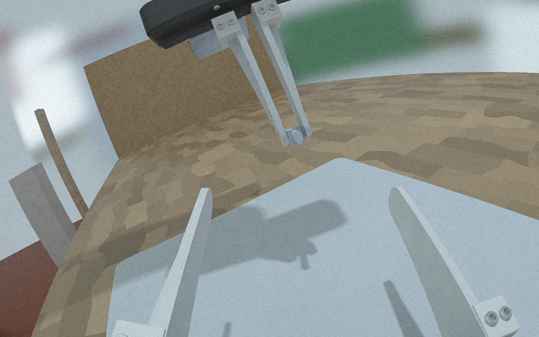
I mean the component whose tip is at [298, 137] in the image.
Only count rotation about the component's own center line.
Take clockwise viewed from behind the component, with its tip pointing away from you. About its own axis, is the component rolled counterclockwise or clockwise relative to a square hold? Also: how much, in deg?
Counterclockwise, 6.8 deg
